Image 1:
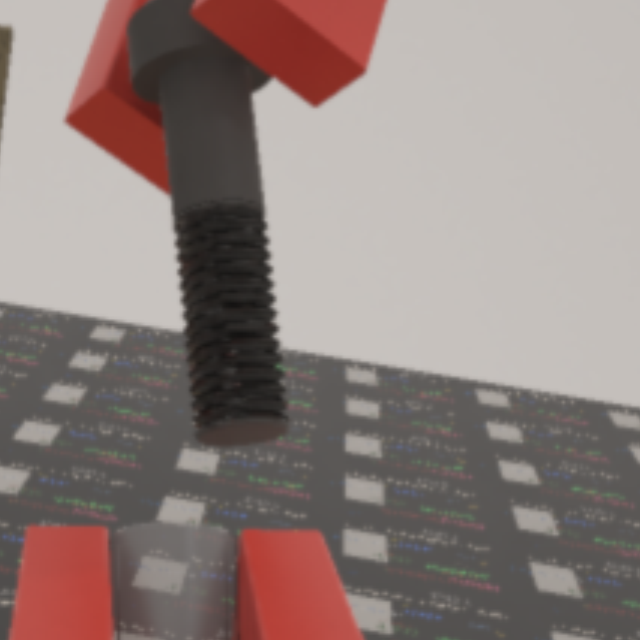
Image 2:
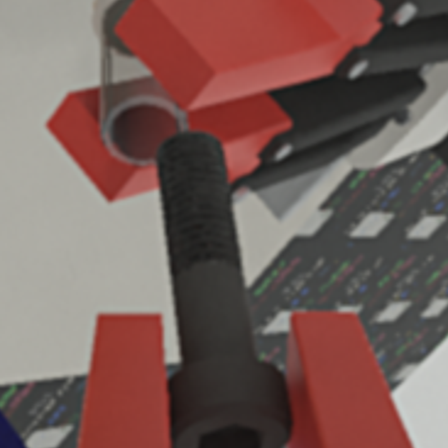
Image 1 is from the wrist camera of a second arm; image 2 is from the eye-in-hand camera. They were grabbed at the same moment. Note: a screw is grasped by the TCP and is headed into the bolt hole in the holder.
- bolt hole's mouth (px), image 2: (144, 132)
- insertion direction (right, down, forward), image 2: [0.00, -0.70, 0.71]
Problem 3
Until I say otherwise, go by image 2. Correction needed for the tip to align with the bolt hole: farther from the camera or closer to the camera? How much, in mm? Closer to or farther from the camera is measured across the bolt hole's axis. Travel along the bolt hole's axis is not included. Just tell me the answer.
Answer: 5 mm farther
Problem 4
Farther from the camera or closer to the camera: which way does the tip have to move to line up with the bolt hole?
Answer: farther
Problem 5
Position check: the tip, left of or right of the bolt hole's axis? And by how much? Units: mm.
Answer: 7 mm right
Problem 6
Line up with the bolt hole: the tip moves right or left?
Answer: left
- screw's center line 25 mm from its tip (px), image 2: (206, 269)
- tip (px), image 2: (189, 152)
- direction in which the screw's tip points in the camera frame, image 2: [-0.06, -0.80, 0.60]
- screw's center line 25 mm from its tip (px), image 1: (221, 242)
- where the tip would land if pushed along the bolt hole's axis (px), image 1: (245, 533)
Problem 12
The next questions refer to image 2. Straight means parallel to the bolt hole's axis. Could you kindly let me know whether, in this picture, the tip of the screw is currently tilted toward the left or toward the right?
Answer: The tip is tilted toward the left.
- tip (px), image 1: (242, 435)
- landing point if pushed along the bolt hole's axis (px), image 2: (185, 107)
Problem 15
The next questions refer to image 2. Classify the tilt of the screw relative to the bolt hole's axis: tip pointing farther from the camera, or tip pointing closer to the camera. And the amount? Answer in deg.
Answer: 9 deg closer
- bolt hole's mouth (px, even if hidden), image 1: (172, 540)
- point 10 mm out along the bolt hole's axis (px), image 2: (146, 168)
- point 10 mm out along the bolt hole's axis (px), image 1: (171, 462)
